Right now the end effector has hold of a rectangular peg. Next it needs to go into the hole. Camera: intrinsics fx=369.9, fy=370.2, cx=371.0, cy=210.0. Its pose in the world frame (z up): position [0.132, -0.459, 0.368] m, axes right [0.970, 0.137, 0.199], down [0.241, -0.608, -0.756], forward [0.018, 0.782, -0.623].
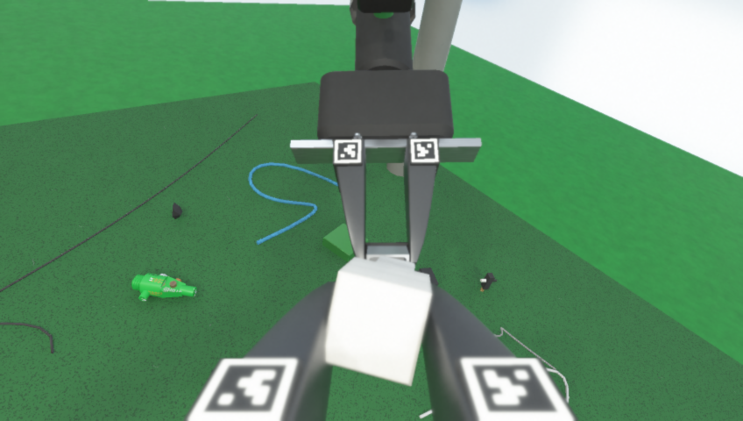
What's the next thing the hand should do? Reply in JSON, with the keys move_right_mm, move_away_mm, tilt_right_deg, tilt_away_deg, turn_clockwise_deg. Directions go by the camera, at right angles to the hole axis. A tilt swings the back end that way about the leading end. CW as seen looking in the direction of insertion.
{"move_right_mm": -3.8, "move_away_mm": -0.6, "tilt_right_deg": 6, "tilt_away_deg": 7, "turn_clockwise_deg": -12}
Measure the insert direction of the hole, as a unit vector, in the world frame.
[0.00, 0.86, -0.51]
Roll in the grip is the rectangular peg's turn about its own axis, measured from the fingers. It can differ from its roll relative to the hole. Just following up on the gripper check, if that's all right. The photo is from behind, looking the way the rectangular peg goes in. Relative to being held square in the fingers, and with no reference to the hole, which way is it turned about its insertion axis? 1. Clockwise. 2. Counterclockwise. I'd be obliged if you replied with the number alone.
1
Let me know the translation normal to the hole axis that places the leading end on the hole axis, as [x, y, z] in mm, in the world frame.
[-3.7, -0.4, -0.7]
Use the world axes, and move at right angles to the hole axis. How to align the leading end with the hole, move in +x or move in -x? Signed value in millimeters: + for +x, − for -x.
-3.7
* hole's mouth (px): (387,267)
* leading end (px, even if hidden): (395,268)
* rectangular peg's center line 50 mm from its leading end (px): (387,292)
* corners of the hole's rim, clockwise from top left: (369,257), (406,257), (406,278), (369,278)
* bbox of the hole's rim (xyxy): [369, 257, 406, 278]
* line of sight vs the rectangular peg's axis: 11°
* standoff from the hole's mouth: 1.6 mm
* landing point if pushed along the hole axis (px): (395,267)
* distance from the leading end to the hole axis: 3.8 mm
